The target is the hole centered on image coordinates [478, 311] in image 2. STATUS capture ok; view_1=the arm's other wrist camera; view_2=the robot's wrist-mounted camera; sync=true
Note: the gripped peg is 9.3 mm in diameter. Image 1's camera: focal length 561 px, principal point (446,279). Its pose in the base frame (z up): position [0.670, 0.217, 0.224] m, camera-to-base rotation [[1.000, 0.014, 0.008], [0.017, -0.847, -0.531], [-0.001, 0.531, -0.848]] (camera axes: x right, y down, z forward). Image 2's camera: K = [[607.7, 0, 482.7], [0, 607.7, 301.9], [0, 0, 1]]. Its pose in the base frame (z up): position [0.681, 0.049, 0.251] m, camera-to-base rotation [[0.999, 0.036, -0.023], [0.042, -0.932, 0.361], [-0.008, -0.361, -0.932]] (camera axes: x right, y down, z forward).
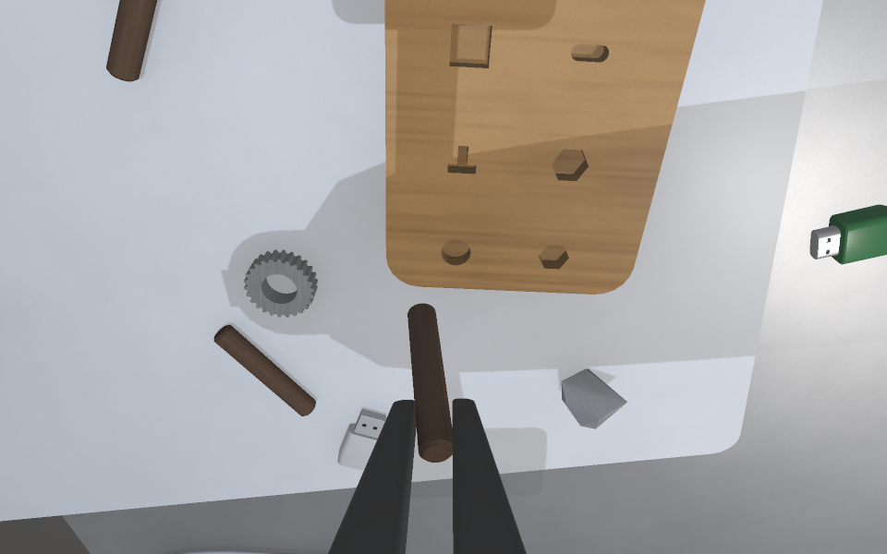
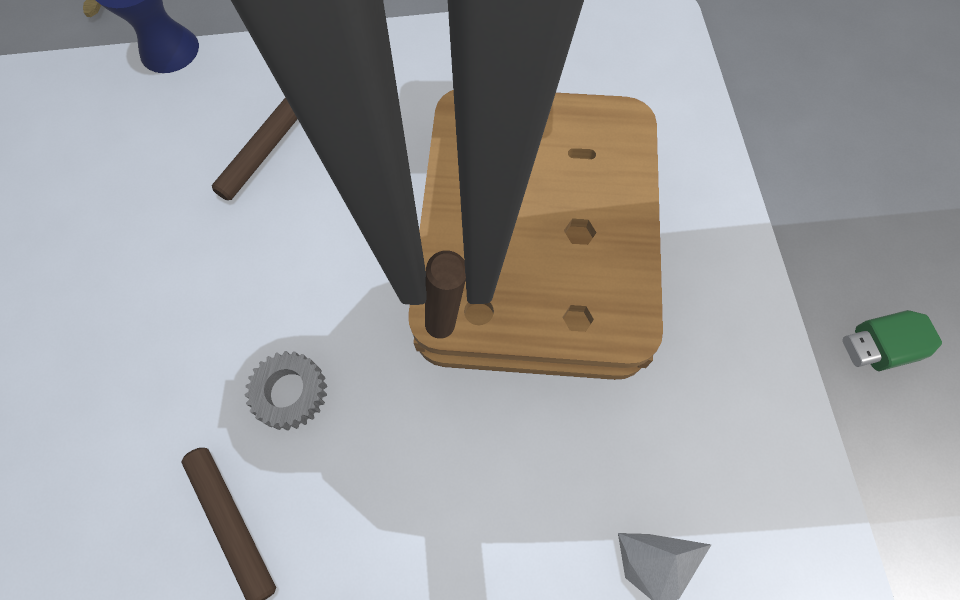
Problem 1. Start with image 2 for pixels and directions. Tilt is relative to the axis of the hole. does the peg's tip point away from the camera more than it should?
yes
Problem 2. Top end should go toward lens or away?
away
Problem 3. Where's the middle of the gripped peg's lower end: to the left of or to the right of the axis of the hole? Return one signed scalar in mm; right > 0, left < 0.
-13
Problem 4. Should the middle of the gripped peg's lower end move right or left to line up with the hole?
Right
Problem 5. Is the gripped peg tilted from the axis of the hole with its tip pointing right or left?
Left
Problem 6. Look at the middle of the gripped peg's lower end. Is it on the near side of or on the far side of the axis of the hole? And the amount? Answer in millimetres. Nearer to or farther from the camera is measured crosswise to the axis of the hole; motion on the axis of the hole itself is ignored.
10 mm to the near side
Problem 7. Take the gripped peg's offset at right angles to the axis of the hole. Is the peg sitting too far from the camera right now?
No
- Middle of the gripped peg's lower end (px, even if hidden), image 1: (421,312)
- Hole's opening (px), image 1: (455,252)
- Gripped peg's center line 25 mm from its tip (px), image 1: (427,367)
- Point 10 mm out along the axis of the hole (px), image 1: (456,267)
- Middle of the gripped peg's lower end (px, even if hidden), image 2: (439,324)
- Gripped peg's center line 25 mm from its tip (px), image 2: (442,303)
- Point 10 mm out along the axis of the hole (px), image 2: (478,300)
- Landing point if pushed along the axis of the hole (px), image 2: (444,343)
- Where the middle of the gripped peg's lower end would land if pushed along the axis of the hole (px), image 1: (423,281)
